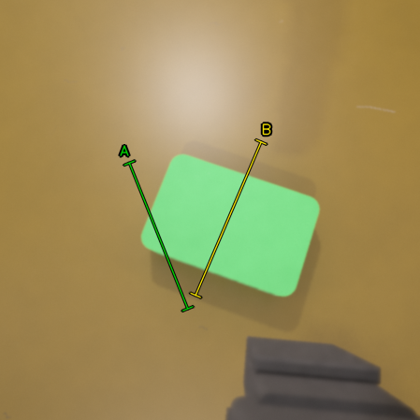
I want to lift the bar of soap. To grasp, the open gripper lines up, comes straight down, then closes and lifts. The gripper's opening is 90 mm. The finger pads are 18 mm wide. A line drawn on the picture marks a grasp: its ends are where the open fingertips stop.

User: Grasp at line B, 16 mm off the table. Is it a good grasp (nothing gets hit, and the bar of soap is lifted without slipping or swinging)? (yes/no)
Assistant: yes
